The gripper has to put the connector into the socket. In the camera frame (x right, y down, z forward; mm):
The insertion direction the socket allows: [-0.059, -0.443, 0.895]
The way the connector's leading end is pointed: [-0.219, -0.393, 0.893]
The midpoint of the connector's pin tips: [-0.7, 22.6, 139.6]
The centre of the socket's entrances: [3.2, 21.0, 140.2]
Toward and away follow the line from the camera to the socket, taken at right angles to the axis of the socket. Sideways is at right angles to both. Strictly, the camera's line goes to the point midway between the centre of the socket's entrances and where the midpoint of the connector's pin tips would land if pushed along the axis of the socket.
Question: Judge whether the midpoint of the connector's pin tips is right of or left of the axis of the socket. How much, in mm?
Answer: 4.0 mm left

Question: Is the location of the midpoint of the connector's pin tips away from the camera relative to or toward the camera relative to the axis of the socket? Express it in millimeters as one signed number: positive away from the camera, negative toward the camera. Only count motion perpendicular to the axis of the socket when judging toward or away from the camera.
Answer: 0.7

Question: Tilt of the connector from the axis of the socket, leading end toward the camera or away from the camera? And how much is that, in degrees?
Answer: 1.6° away

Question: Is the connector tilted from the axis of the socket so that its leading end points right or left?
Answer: left
